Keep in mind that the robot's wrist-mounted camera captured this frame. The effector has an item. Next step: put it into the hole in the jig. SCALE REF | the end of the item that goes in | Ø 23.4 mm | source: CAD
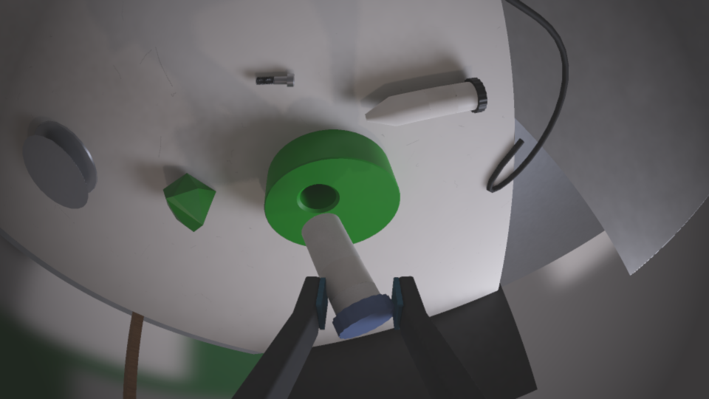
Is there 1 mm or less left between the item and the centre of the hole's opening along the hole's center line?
No
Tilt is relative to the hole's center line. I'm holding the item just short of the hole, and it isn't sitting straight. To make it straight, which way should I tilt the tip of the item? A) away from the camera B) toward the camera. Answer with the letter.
B
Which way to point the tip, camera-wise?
Toward the camera.
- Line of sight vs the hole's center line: 48 deg
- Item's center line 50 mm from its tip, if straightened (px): [329, 310]
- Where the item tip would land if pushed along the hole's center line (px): [317, 194]
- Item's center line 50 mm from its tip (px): [357, 302]
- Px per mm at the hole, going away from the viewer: 1.0
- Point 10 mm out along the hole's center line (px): [319, 211]
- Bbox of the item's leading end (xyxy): [303, 213, 337, 238]
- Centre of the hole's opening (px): [318, 199]
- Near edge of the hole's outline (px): [317, 186]
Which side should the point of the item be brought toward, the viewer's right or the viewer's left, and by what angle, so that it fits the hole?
The viewer's right, 16°
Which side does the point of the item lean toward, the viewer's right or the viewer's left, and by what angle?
The viewer's left, 16°
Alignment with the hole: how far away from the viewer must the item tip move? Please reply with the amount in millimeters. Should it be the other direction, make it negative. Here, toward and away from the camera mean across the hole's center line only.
5
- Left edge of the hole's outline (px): [299, 200]
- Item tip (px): [320, 226]
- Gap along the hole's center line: 25 mm
